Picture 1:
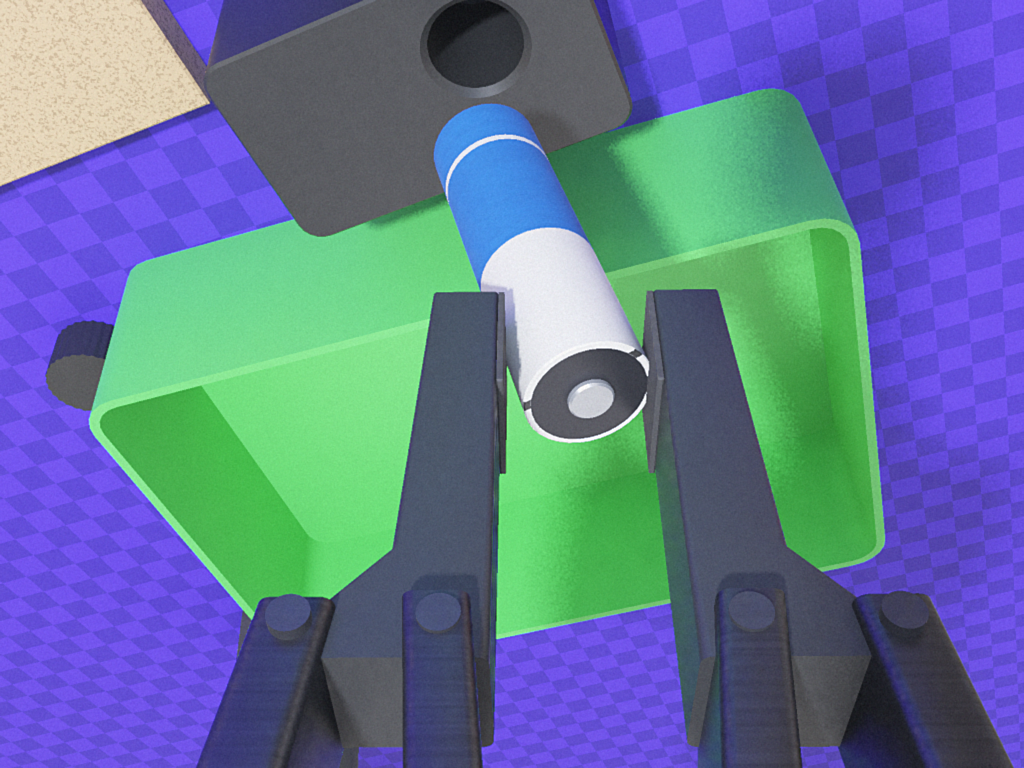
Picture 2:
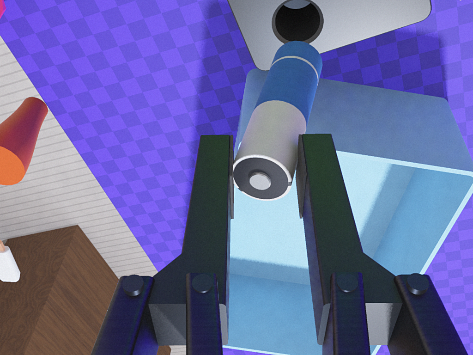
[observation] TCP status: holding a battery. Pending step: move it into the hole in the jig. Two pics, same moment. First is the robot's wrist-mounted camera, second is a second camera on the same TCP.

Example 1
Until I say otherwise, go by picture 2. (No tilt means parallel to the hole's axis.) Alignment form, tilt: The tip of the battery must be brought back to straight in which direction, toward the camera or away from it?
The tip must be brought back 2° away from the camera.

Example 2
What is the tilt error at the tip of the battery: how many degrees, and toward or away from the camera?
2° toward the camera

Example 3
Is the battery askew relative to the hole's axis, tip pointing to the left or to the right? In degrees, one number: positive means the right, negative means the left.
+11

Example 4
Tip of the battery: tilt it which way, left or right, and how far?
11° to the left

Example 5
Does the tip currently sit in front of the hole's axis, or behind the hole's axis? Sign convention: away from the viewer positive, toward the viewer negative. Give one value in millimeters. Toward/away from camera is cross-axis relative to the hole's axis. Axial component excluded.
-0.2

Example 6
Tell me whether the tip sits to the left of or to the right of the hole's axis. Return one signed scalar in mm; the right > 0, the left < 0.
-0.3
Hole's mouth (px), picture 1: (475, 48)
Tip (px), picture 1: (484, 149)
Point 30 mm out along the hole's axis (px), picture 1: (482, 134)
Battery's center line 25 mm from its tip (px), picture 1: (518, 229)
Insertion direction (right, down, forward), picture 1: [-0.06, -0.72, 0.70]
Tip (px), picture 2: (298, 62)
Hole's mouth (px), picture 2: (297, 22)
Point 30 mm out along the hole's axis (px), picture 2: (298, 56)
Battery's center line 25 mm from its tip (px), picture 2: (285, 100)
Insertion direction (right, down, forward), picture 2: [0.08, -0.66, 0.75]
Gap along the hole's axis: 34.8 mm
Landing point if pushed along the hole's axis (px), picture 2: (296, 22)
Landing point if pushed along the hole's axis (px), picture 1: (477, 49)

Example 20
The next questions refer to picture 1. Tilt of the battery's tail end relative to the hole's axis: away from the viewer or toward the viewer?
Toward

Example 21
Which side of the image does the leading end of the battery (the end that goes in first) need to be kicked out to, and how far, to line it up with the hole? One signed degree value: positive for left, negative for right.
-10°

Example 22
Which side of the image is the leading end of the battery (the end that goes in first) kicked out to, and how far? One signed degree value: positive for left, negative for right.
10°
